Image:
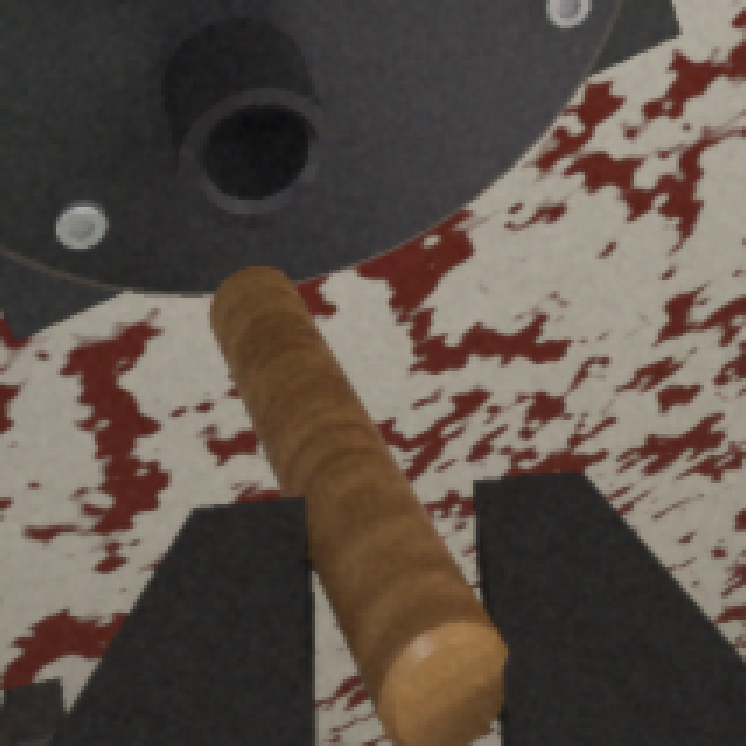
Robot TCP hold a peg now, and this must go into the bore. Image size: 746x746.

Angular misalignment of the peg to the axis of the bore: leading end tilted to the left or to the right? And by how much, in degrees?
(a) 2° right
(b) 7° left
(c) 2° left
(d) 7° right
b
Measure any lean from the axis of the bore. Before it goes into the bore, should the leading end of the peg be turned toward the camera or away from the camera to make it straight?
toward
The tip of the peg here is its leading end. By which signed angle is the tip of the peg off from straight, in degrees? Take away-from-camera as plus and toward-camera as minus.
+10°
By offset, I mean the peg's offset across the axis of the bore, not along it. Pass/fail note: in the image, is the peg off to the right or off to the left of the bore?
Off to the left
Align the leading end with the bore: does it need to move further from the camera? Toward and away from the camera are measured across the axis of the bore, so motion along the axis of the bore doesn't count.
no
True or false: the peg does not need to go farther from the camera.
True
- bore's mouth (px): (258, 159)
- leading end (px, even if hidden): (251, 306)
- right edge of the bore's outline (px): (309, 142)
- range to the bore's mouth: 12.3 cm
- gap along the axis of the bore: 1.7 mm
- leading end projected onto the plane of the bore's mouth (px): (248, 294)
